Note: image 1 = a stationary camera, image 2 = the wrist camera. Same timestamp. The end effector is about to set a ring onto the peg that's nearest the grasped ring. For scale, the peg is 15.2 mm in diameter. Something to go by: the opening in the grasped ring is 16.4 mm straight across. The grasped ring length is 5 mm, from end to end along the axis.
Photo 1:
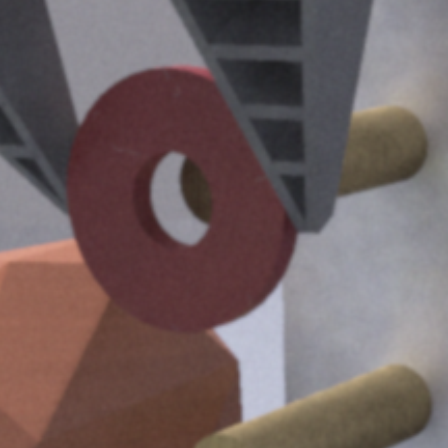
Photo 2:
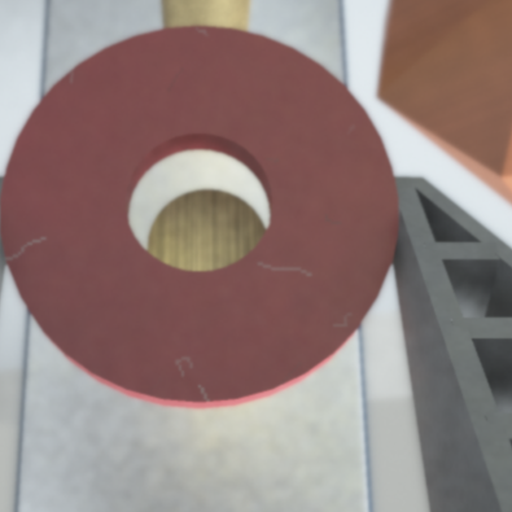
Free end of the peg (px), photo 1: (215, 183)
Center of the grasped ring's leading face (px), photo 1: (190, 196)
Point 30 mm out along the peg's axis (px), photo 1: (105, 208)
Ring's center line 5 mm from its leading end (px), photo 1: (172, 200)
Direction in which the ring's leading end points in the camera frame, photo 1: [0.47, -0.11, 0.87]
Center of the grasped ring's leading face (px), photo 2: (199, 215)
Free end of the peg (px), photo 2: (208, 245)
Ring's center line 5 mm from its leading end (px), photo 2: (199, 200)
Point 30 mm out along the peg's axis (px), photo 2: (210, 154)
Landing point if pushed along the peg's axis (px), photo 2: (199, 238)
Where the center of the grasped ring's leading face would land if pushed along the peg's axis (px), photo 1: (221, 189)
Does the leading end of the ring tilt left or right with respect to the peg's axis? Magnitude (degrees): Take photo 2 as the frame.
0°
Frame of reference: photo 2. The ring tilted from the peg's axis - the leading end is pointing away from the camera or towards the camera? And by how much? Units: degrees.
0°
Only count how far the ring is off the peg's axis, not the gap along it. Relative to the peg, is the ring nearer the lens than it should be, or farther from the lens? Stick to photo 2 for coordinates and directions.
Farther
